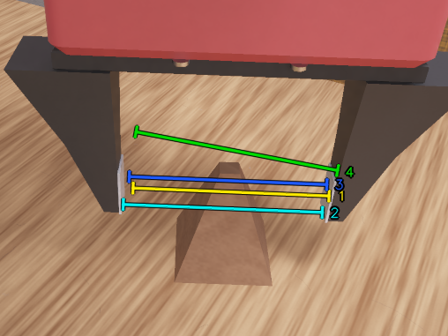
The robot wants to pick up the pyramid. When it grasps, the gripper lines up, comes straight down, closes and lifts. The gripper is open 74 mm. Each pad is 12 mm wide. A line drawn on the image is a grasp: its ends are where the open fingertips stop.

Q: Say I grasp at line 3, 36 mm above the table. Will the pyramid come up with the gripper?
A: Yes
